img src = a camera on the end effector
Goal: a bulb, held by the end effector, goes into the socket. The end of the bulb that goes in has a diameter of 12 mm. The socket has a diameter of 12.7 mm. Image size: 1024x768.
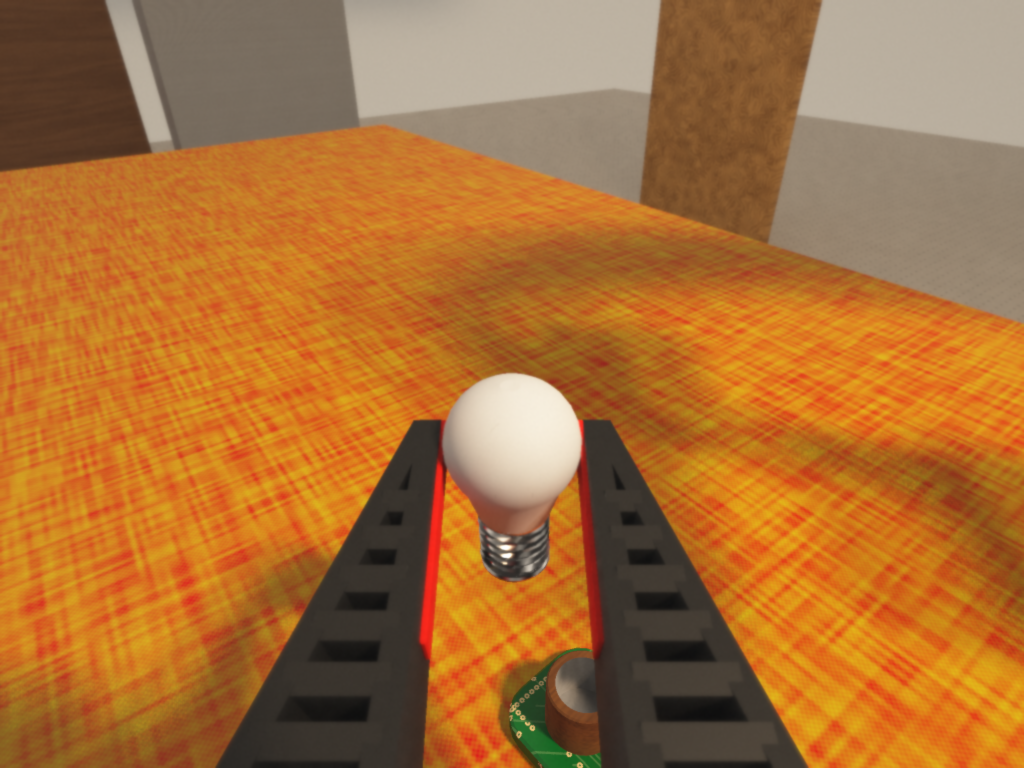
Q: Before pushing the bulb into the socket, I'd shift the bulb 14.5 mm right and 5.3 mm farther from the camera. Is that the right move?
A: Yes. It's already straight, so go ahead.
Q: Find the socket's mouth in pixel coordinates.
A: (584, 684)
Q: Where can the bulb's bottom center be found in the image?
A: (515, 556)
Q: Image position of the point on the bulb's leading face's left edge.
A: (482, 553)
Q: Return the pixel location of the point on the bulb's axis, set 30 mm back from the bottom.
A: (511, 416)
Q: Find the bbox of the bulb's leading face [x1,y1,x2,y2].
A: [482, 531, 548, 583]
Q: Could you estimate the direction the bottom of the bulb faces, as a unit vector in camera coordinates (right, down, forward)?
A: [0.02, 0.83, 0.55]
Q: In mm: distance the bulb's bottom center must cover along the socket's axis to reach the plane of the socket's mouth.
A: 44.4 mm
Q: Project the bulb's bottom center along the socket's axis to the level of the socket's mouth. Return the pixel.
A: (515, 701)
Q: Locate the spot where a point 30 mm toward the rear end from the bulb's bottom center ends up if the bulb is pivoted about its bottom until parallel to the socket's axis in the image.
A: (514, 413)
